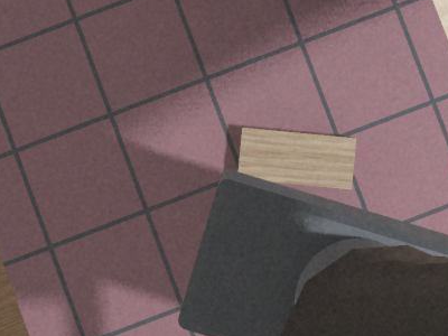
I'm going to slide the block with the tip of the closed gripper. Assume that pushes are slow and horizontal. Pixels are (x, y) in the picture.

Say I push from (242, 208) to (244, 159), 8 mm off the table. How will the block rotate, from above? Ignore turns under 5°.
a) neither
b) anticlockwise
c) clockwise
c
